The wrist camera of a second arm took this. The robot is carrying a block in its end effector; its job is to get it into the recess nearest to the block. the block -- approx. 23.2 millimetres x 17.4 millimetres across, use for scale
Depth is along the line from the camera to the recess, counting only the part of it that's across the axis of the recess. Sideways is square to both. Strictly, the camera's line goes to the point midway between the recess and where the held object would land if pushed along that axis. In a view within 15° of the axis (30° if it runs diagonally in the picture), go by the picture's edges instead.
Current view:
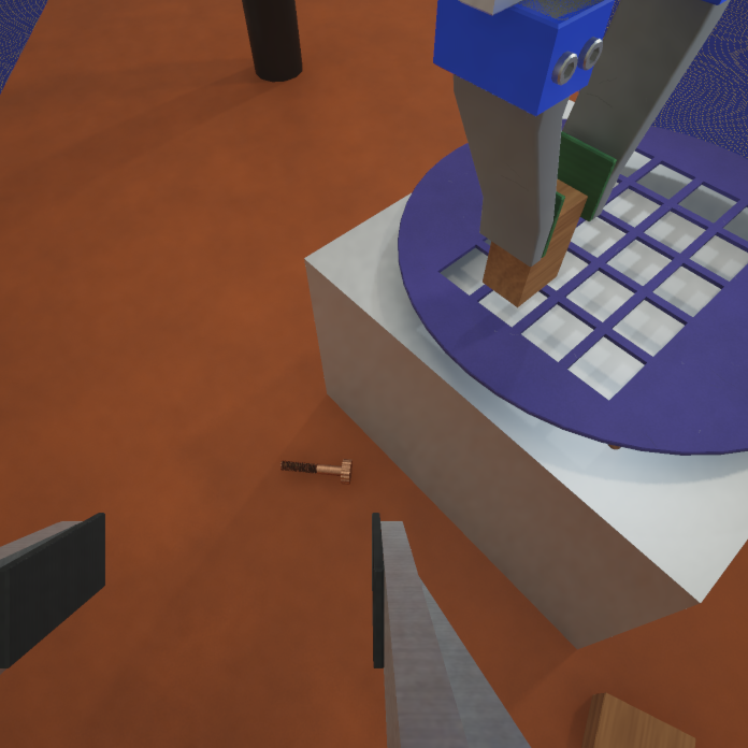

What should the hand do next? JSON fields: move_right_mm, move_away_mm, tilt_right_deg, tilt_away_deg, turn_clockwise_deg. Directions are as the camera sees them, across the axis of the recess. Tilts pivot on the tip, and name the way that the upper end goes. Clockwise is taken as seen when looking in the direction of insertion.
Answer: {"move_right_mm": 0.0, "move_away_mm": 0.0, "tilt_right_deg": 0, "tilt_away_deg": 0, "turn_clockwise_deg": 0}

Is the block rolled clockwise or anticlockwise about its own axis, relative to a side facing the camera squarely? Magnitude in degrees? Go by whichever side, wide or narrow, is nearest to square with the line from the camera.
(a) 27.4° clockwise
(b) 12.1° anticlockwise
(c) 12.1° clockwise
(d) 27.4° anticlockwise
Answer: a

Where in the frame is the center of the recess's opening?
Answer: (513, 298)

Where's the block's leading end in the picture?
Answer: (519, 280)

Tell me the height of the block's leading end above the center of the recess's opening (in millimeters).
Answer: 10.5

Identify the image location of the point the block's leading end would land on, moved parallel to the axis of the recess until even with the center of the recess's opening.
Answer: (513, 298)

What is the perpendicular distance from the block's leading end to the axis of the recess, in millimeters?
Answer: 0.0
